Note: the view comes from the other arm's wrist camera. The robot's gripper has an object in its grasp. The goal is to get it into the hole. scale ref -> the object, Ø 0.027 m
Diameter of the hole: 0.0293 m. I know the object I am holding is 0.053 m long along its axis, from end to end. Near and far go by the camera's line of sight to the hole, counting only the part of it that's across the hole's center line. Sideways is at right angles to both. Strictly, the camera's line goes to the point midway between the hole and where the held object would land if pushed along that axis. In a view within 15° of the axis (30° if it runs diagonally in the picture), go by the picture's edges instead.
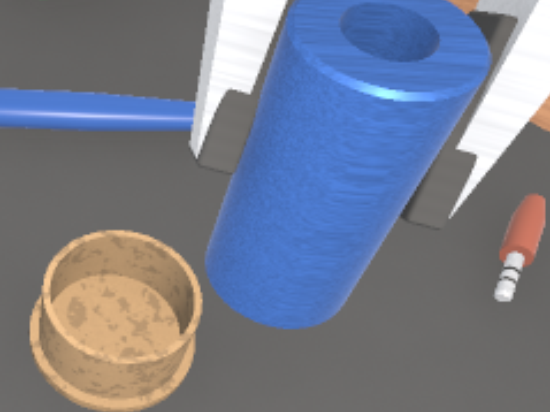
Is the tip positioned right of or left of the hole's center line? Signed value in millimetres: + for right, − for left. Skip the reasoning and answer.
26
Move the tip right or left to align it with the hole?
Left
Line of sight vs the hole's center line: 34 degrees
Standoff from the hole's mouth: 11 mm
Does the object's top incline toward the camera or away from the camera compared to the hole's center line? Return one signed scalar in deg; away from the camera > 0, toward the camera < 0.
2
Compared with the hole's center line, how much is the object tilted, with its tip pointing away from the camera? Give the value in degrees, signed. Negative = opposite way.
-2
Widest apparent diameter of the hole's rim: 146 px
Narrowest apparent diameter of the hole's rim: 119 px
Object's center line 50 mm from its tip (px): (381, 47)
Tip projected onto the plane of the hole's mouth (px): (260, 299)
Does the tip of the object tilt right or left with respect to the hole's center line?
Right
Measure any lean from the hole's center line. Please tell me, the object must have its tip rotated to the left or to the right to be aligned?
To the left.
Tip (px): (276, 269)
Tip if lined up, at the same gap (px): (130, 262)
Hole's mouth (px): (122, 293)
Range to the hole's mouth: 15.7 cm
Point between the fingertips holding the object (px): (310, 189)
